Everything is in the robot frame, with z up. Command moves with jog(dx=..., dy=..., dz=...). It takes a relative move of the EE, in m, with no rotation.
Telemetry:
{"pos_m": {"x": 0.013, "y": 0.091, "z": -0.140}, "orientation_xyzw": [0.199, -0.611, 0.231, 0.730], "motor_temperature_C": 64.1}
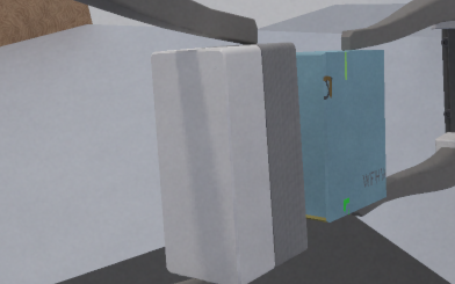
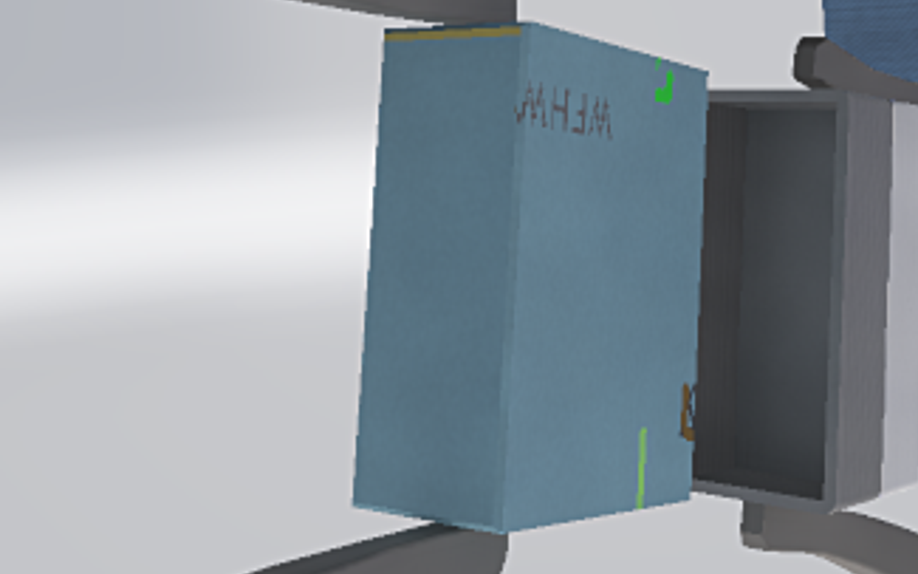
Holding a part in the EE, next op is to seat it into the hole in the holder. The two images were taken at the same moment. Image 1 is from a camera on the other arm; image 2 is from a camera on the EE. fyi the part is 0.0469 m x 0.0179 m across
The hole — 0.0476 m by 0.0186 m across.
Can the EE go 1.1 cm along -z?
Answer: jog(dx=0.000, dy=0.000, dz=-0.011)
